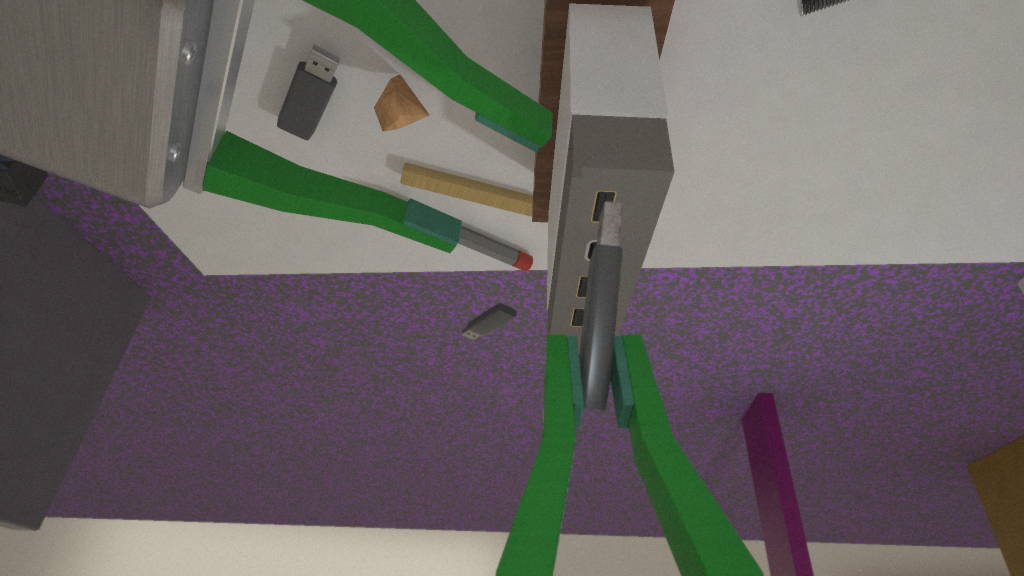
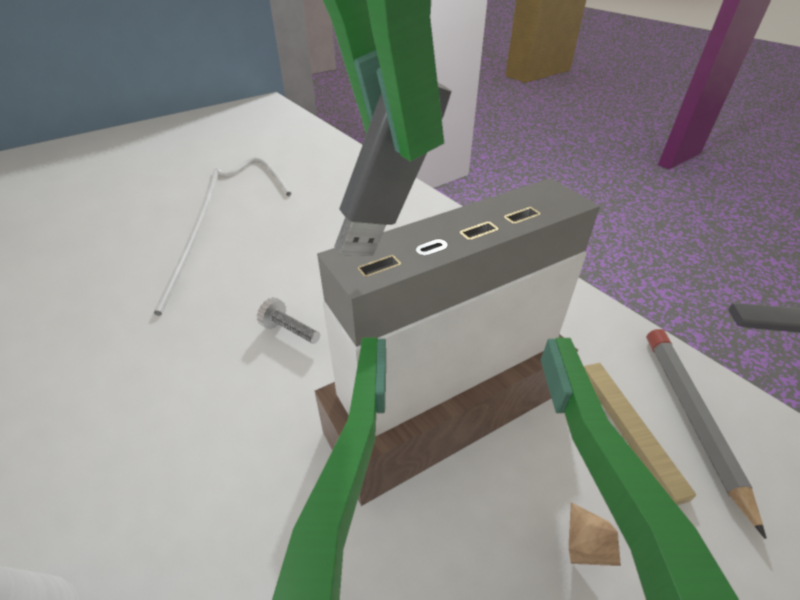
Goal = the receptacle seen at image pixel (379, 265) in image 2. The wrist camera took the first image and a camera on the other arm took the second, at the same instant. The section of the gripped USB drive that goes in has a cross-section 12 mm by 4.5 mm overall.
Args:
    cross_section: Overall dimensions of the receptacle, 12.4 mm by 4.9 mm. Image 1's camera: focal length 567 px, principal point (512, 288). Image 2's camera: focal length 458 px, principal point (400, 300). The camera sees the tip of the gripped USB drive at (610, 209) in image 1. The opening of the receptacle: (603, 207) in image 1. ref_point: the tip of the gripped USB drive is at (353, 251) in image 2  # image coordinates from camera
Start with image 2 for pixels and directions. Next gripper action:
Tilt the gripped USB drive's back end 23° to the left and 6° nearer to the camera, pivoting on its leading end. Shift the gripped USB drive 7.7 mm to the right and 3.2 mm further from the camera. Then push it straight in.
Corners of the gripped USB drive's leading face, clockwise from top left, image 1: (604, 200), (622, 202), (616, 217), (599, 215)
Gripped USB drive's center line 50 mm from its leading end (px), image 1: (589, 403)
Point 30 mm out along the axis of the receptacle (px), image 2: (375, 179)
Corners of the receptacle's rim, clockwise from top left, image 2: (358, 267), (392, 255), (399, 263), (365, 276)
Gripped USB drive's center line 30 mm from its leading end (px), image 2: (391, 159)
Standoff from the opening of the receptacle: 8.3 mm
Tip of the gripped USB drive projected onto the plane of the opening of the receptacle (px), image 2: (355, 273)
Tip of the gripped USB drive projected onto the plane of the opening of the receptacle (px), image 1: (609, 186)
